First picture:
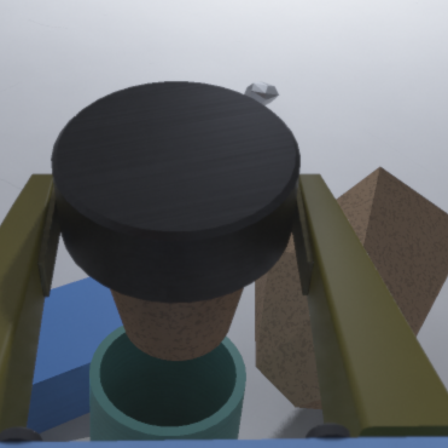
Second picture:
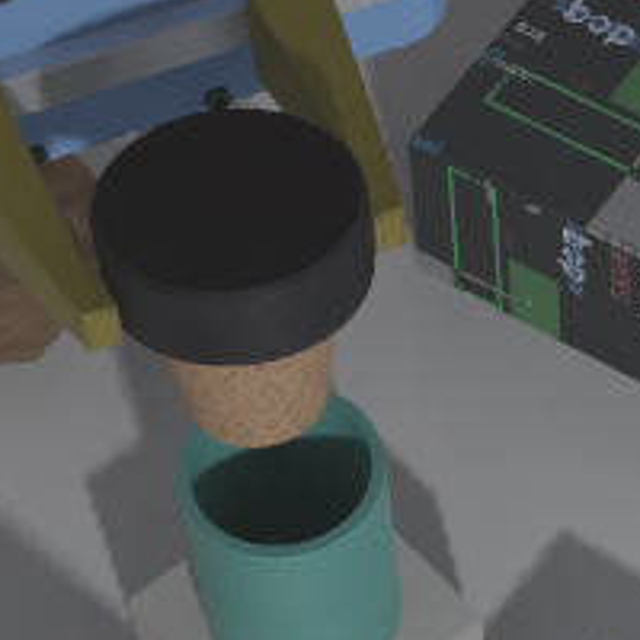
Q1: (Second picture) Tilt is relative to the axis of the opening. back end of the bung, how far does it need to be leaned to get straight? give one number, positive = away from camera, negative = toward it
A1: -8°

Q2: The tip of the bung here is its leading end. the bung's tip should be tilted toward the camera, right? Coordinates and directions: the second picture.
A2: no

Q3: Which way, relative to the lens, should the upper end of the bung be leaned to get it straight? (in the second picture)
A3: Toward the lens

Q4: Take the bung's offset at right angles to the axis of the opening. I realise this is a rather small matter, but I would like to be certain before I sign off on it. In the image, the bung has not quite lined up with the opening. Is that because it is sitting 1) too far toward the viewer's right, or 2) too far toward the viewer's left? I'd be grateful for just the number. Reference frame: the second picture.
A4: 2

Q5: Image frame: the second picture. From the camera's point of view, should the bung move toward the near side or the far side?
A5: Toward the near side.
